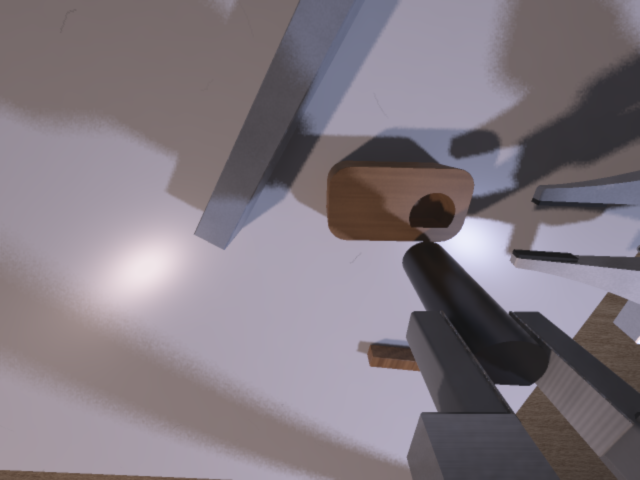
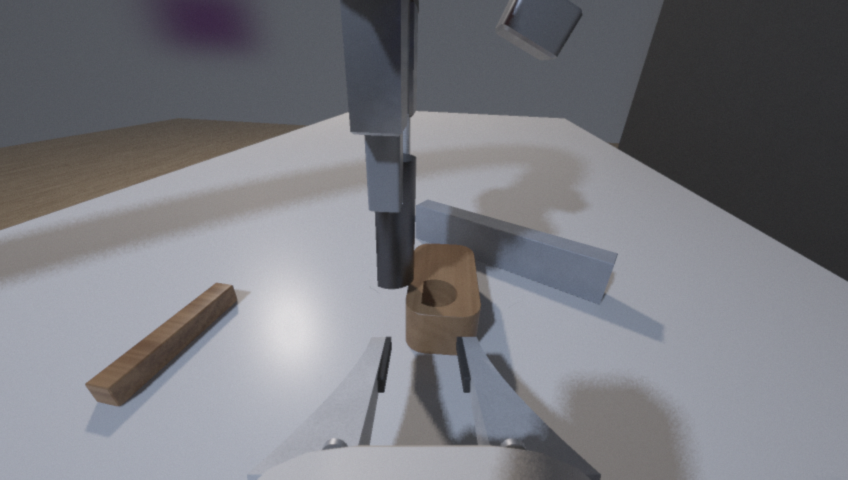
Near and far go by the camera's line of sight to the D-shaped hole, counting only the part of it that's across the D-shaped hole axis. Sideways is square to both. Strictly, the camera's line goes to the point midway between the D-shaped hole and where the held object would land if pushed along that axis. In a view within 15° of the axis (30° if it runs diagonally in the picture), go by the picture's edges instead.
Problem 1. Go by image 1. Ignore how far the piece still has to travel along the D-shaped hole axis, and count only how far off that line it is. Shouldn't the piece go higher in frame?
Yes
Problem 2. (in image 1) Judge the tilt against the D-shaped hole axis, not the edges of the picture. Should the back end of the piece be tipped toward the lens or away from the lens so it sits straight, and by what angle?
Away from the lens, 2°
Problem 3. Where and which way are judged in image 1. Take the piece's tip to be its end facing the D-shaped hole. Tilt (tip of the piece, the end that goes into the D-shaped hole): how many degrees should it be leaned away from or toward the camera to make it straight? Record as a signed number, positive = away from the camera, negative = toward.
-2°
